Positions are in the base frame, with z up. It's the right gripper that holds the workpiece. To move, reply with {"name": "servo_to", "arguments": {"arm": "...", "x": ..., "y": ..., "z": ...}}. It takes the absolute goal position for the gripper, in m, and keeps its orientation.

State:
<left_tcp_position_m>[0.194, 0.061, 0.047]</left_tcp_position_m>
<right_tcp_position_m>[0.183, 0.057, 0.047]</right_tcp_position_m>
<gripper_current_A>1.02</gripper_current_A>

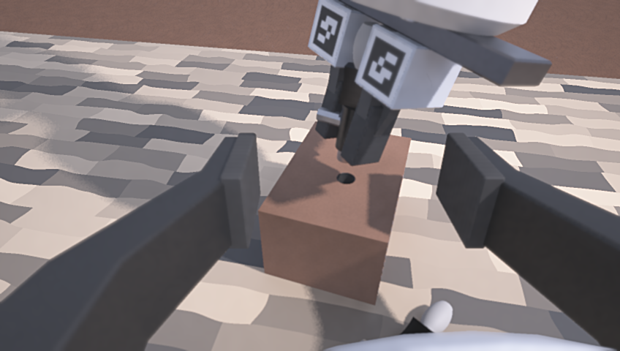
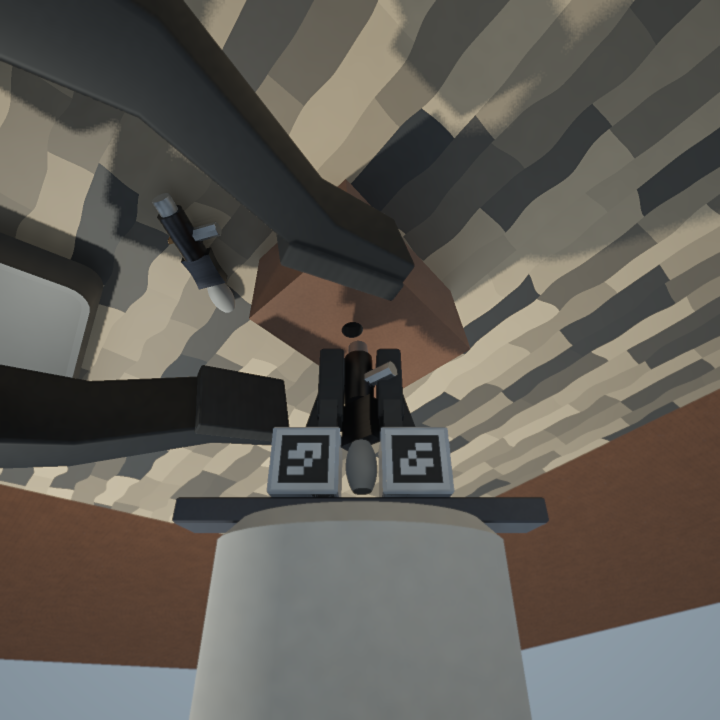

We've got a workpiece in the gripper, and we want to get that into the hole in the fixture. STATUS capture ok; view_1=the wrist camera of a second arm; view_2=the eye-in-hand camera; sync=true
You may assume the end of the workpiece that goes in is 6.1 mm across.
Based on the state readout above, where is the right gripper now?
[0.183, 0.057, 0.047]
